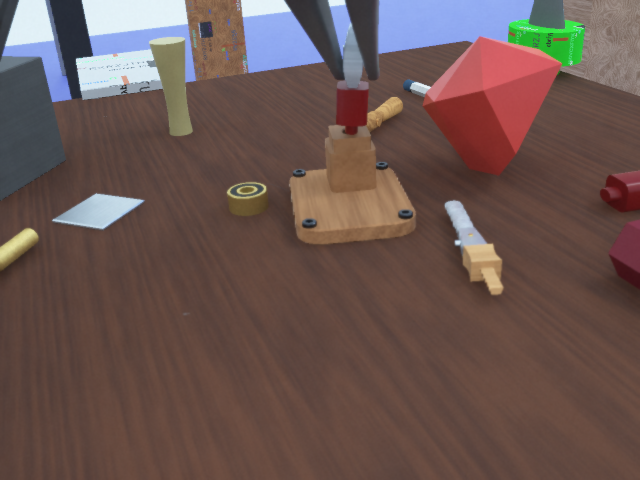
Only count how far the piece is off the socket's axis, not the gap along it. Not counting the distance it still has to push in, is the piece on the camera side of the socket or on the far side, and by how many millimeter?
On the camera side, 3.1 mm.
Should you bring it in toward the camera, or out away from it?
Out away from it
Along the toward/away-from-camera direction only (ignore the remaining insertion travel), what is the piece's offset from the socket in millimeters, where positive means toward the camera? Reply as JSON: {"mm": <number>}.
{"mm": 3.1}
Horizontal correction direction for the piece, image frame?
left
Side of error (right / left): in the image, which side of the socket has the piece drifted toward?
Right
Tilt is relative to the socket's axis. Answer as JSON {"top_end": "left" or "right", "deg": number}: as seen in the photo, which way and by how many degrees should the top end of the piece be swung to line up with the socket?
{"top_end": "left", "deg": 4}
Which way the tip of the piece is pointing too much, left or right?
It points too much to the left.
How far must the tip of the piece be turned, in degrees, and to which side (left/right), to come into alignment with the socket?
4 degrees, right
